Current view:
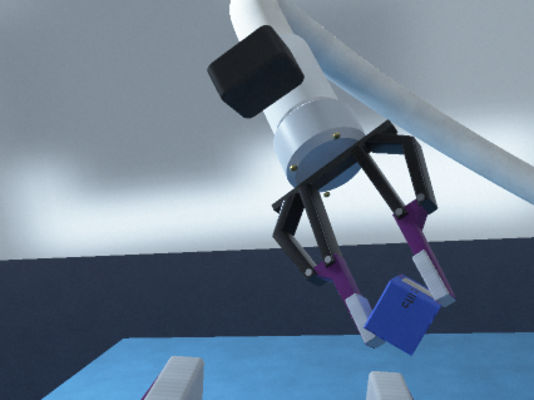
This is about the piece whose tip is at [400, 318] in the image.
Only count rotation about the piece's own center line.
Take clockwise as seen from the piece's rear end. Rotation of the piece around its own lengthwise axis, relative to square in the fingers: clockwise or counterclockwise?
Clockwise
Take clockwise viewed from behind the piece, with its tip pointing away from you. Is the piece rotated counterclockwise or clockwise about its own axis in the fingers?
Clockwise
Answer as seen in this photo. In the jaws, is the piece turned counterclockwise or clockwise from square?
Counterclockwise
